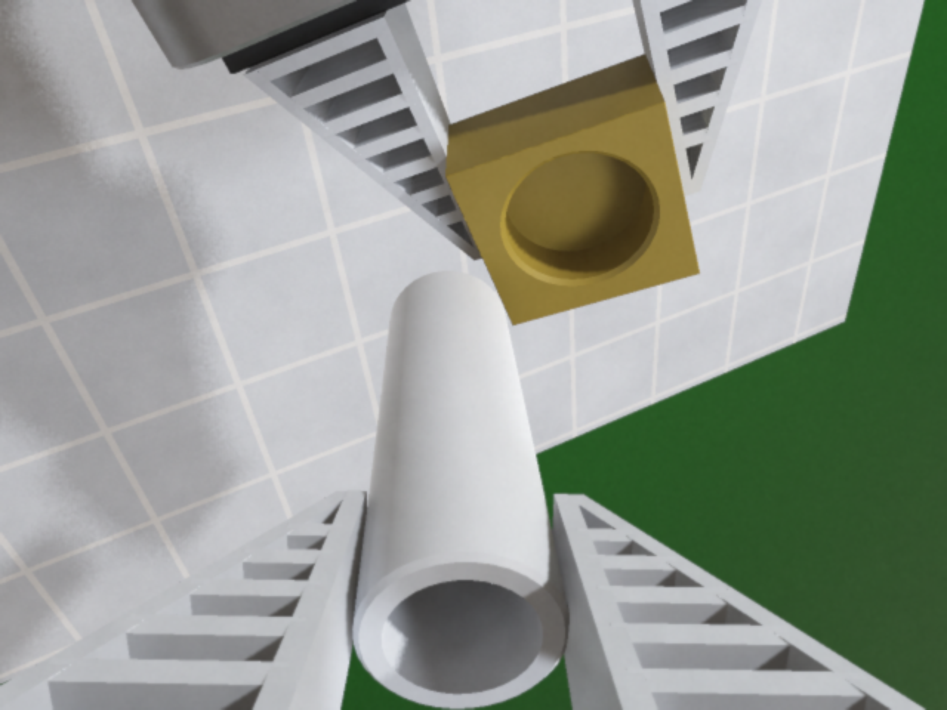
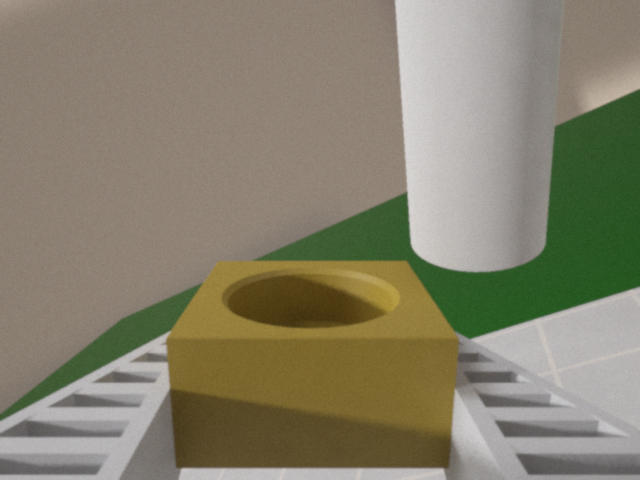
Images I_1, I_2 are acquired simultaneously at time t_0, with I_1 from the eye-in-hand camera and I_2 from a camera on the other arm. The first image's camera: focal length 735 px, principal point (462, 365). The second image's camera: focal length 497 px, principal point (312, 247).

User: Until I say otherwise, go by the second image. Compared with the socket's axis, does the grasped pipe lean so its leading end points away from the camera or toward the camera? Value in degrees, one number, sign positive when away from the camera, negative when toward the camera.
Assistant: +15

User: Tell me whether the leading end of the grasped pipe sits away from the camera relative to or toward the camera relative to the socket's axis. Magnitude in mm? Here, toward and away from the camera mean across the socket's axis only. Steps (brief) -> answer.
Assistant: The second image: leading end at (475, 238), socket at (310, 292)
The first image: leading end at (447, 325), socket at (579, 223)
Let g be the gap along the axis, d the offset away from the second image's camera, and s the offset to the right in the second image
s ≈ 33.4 mm
In the second image it looks 11.8 mm out along the axis: 0.94 g + 0.33 d - 0.06 s = 11.8
In the first image it looks 17.2 mm out along the axis: 0.56 g + 0.83 d - 0.05 s = 17.2
Solving: g = 8.8 mm, d = 16.8 mm
Final answer: away, 16.8 mm

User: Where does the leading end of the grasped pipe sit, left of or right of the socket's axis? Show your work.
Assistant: Leading end at (475, 238), socket at (310, 292)
Gap along the axis ≈ 8.8 mm
Pushed straight in, it lands at (472, 276)
Its miss has a component of 160.4 px right
Scale that way ≈ 4.8 px/mm
Offset = 160.4 / 4.8 = 33.4 mm
Final answer: right

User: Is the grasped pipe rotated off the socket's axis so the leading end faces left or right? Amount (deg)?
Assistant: right, 6°

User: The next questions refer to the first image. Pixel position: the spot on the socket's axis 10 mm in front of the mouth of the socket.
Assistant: (584, 249)

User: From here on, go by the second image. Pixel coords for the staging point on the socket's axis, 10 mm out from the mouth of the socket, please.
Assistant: (310, 244)

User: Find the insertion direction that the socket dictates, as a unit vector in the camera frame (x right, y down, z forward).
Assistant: [0.00, 0.97, 0.25]

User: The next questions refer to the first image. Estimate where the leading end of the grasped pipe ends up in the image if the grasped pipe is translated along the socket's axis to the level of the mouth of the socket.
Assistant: (448, 301)
